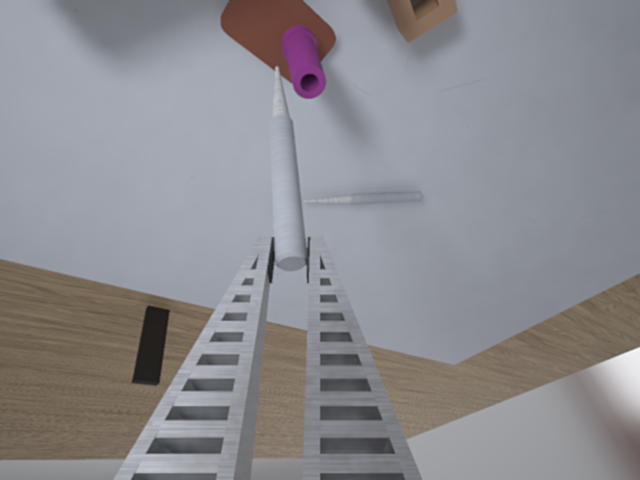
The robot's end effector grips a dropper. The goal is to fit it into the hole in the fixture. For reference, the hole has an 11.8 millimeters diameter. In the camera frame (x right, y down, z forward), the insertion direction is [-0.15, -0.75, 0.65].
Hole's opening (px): [309, 82]
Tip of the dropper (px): [277, 68]
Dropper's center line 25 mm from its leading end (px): [279, 93]
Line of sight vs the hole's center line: 26 degrees
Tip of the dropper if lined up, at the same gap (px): [312, 93]
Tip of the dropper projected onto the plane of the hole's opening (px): [275, 57]
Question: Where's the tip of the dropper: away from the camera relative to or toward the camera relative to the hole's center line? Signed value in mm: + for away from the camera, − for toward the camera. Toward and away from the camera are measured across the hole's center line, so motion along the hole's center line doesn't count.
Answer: -19.1
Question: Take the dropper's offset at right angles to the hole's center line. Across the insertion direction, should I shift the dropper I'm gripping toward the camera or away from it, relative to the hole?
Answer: I should shift it away from the camera.
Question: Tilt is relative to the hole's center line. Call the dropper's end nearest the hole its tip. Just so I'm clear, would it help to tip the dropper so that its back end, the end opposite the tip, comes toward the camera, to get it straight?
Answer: Yes
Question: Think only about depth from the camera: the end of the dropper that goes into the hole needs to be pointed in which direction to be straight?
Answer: Away from the camera
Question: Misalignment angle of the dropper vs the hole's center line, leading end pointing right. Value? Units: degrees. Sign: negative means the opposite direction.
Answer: 3
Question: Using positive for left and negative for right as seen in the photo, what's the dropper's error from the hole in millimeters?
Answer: +16.7 mm
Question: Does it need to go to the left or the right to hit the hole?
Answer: right
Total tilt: 5 degrees
